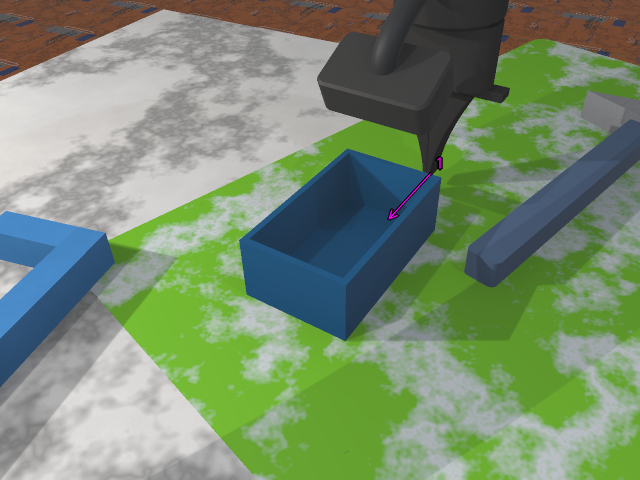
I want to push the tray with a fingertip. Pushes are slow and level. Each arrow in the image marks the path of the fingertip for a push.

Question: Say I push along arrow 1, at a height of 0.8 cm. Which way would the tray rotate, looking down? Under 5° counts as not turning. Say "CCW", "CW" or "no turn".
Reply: no turn
